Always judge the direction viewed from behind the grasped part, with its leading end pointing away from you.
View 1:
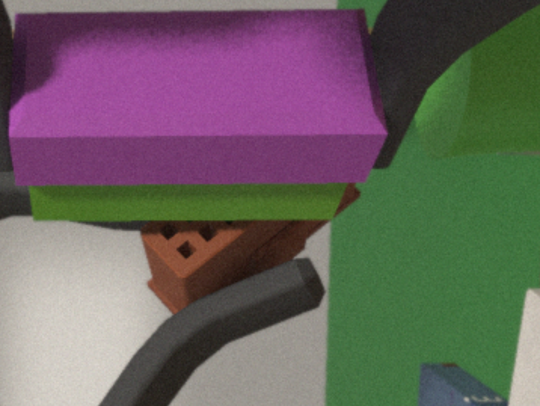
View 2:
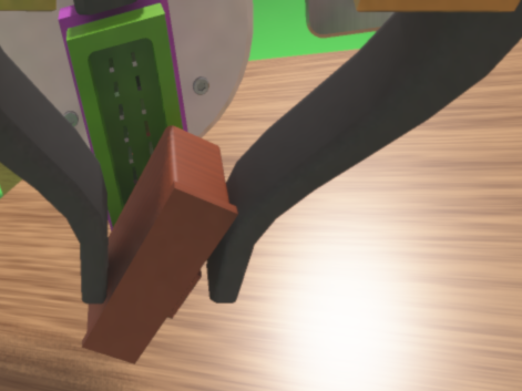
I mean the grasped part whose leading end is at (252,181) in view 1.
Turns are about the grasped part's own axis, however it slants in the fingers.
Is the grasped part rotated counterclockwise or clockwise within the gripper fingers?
clockwise
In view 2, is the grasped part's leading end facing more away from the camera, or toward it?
away
